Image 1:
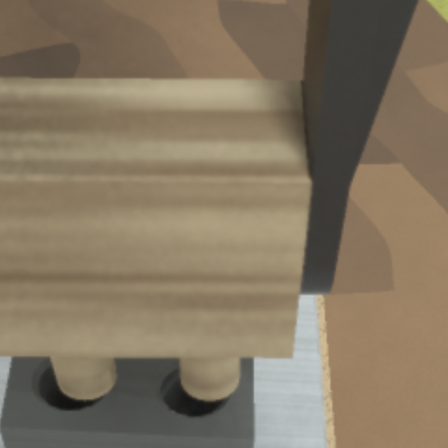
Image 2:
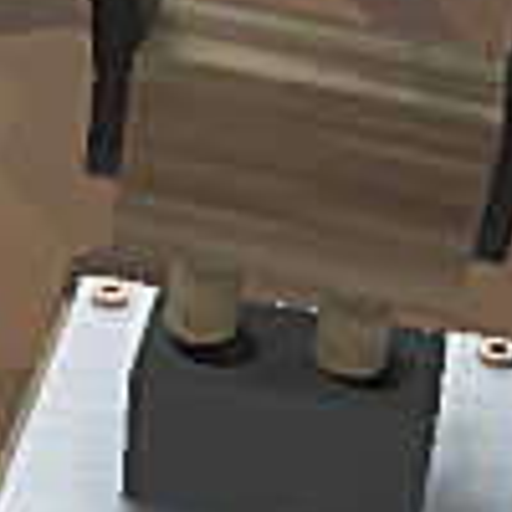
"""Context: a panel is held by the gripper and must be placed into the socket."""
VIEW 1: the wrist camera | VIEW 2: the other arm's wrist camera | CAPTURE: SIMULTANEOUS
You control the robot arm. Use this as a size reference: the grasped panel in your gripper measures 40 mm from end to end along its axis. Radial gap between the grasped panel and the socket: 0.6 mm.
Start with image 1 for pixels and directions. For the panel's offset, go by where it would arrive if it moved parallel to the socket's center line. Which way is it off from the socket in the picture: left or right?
Right

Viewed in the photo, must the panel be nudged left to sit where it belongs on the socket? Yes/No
Yes

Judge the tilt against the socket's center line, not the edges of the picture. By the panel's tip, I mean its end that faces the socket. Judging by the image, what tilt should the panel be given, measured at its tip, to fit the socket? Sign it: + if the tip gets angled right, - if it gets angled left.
-4°

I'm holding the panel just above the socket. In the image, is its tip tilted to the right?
Yes

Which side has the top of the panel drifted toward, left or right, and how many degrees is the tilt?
Left, 4°
